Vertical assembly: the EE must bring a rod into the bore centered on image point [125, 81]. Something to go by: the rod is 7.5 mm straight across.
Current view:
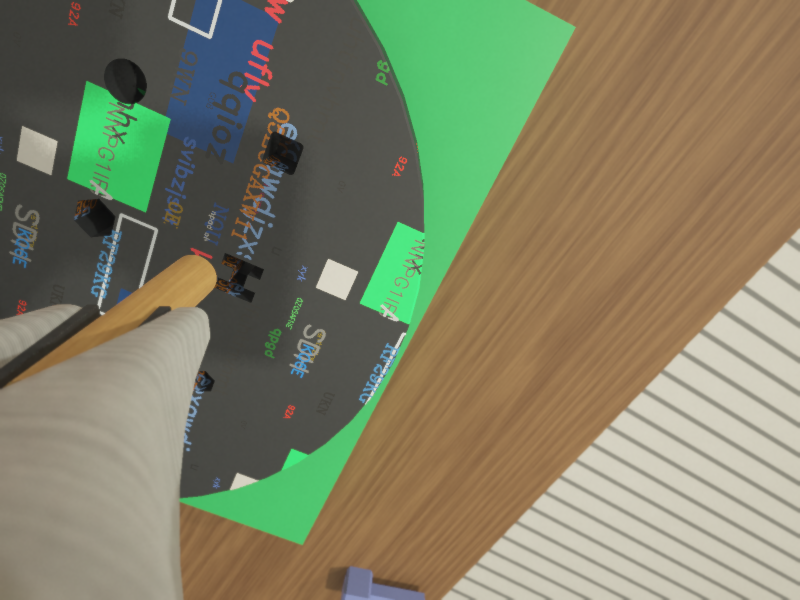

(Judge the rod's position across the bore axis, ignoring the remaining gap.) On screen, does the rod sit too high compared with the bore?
No
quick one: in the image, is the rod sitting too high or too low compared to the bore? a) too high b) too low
b
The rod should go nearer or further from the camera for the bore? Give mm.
Further, 13.5 mm.
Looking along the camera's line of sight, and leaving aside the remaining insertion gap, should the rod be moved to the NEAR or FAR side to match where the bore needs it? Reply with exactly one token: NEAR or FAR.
FAR
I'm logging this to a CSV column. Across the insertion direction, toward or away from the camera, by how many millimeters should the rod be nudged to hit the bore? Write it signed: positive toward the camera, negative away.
-13.5
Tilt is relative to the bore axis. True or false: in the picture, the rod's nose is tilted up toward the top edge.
False
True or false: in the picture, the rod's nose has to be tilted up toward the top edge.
True
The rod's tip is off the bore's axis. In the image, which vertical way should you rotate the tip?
Up
